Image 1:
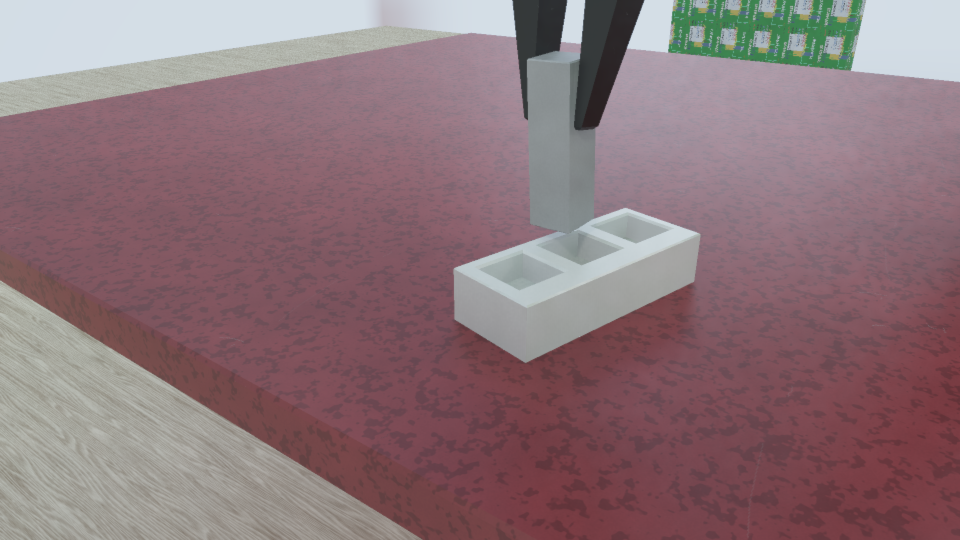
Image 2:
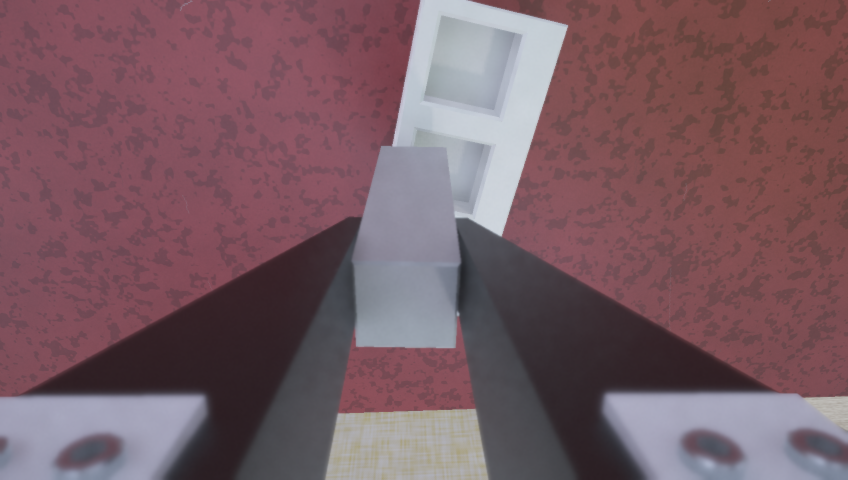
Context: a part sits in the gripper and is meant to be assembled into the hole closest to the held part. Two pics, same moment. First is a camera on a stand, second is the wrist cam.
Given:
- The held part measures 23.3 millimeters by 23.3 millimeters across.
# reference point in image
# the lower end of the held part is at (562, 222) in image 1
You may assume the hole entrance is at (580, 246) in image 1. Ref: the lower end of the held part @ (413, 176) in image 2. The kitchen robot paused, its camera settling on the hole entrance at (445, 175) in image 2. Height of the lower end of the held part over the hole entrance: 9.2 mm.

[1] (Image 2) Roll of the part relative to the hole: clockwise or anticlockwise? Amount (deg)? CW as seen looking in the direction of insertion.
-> anticlockwise, 11 degrees
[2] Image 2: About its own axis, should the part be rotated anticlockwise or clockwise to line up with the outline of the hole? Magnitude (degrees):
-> clockwise, 11 degrees
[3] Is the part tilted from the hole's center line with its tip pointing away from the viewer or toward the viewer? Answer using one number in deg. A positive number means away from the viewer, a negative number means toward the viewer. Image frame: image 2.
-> -2
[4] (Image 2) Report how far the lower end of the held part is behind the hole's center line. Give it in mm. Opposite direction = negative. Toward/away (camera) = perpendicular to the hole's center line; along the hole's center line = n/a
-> -4.3
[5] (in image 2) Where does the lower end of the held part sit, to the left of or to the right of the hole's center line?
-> left
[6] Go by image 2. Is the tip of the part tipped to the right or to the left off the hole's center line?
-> right
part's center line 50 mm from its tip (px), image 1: (562, 126)
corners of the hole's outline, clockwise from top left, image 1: (538, 245), (578, 230), (621, 247), (581, 263)
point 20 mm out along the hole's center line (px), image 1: (582, 209)
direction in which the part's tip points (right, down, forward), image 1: [0.05, 0.90, 0.44]
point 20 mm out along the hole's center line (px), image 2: (450, 193)
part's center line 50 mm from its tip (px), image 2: (409, 239)
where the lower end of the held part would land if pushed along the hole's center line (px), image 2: (413, 169)
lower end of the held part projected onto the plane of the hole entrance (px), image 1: (561, 238)
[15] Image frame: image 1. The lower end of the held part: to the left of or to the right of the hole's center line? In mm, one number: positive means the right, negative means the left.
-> -9.7
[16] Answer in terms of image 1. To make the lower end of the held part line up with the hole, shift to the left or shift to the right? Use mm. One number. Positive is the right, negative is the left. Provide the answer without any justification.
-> 9.7
